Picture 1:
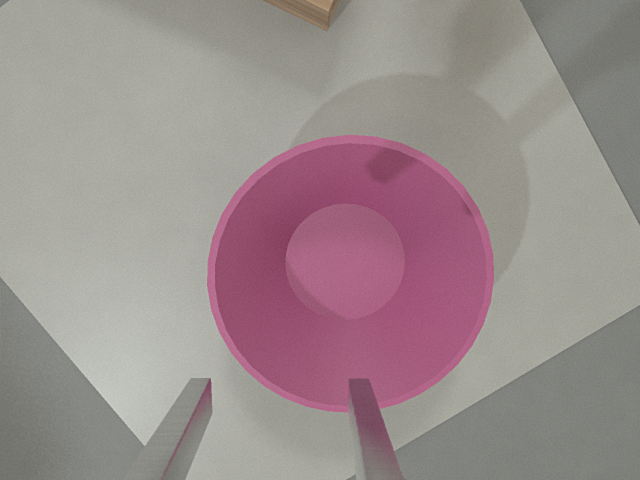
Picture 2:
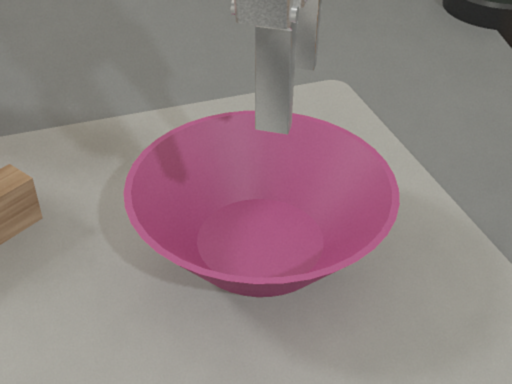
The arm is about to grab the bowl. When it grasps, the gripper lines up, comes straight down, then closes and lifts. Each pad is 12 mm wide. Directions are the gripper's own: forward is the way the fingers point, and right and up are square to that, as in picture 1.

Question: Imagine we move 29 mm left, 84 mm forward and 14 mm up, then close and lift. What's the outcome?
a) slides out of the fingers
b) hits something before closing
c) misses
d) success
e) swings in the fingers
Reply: e
